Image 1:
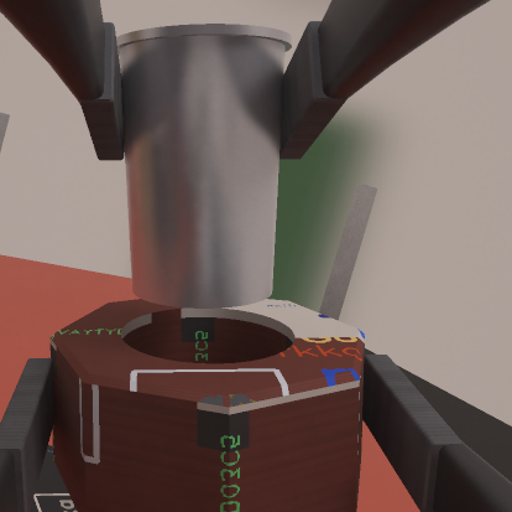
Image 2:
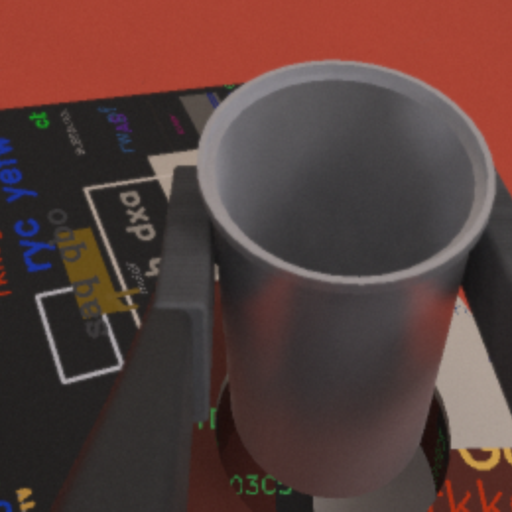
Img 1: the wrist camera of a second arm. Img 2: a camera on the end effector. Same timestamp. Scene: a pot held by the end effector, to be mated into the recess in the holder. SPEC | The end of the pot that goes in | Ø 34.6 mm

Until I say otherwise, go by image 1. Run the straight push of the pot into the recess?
Yes. It's lined up and straight, so guide it straight in.
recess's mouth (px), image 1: (206, 331)
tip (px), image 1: (201, 288)
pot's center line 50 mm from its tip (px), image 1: (201, 84)
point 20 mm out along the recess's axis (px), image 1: (206, 254)
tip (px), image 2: (327, 395)
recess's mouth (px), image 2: (331, 420)
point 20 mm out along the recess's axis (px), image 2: (336, 356)
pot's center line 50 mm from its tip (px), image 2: (340, 204)
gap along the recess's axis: 11.6 mm
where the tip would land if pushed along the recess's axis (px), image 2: (324, 431)
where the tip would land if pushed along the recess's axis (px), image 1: (201, 334)
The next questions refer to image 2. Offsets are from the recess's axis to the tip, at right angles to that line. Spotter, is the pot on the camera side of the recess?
Yes
